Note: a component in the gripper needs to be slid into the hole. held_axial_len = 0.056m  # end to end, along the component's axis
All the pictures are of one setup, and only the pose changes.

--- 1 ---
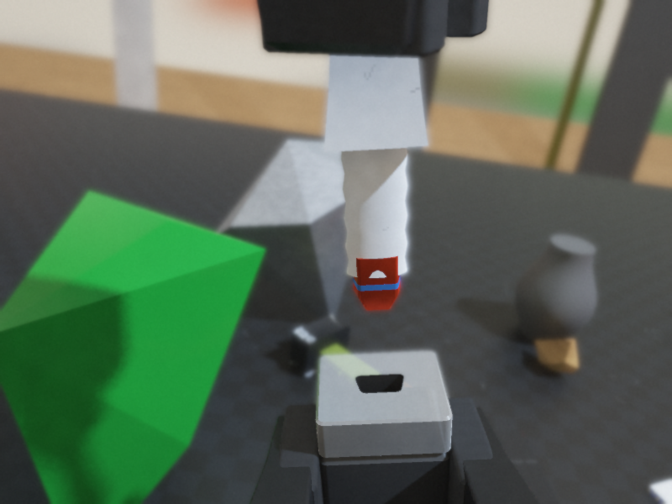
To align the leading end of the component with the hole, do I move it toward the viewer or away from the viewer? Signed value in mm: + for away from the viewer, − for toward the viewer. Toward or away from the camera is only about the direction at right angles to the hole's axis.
0.2

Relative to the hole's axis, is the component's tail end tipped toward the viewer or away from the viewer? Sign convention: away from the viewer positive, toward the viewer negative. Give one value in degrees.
0

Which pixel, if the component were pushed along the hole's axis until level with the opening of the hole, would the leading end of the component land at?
[379, 384]

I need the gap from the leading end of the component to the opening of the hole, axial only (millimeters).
14.6 mm

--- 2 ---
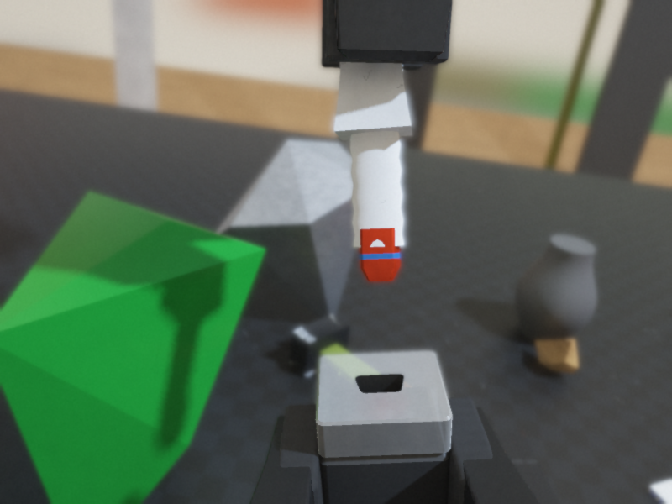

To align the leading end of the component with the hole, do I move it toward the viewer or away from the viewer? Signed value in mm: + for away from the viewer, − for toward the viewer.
-11.2

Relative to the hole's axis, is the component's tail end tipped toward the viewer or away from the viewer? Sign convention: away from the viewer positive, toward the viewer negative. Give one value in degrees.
27

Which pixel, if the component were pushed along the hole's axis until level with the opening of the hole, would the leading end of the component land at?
[381, 341]

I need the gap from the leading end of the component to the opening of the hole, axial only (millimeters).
12.3 mm

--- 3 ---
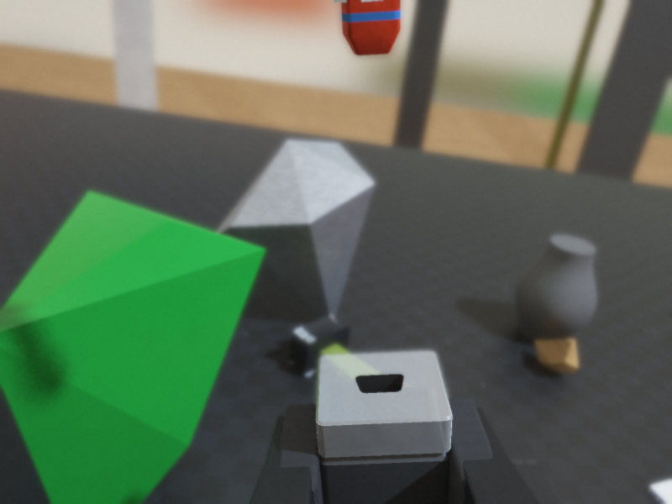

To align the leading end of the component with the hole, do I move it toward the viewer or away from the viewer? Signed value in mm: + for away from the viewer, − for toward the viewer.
0.0

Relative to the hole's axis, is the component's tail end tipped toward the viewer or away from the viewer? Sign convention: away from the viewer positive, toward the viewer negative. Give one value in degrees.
0

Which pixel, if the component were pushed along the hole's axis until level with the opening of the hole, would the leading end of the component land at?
[380, 383]

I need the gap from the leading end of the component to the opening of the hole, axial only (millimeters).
49.8 mm

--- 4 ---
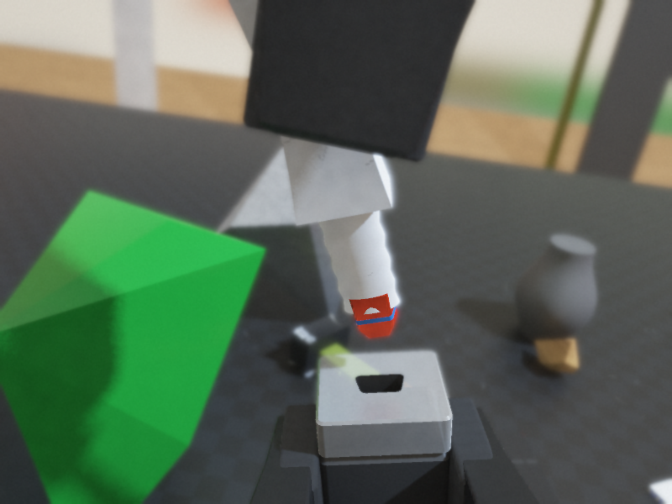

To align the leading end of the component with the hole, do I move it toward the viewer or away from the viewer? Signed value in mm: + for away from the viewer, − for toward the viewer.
-3.7

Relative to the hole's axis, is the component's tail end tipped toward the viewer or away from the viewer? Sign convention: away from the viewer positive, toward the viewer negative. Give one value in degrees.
-9

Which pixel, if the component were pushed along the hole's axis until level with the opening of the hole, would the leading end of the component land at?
[379, 368]

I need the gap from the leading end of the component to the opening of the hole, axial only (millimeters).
7.3 mm

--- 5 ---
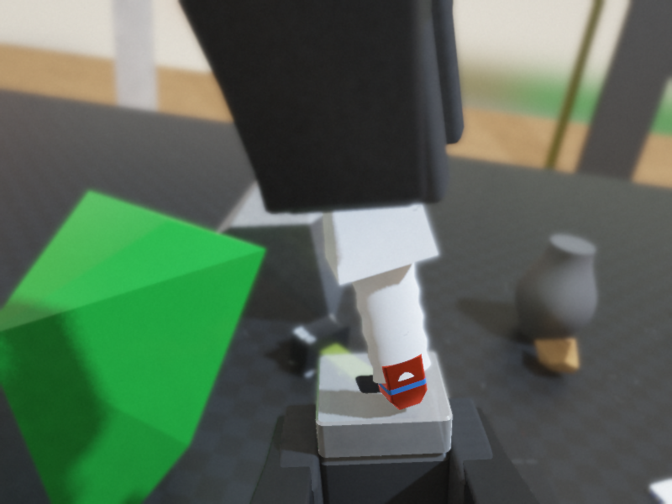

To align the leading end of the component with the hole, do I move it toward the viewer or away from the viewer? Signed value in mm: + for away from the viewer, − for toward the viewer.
6.1

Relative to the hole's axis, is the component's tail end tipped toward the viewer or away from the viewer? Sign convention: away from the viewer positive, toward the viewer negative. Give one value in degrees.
-2

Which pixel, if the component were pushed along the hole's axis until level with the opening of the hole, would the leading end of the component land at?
[407, 411]

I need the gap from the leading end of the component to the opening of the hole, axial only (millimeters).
1.9 mm
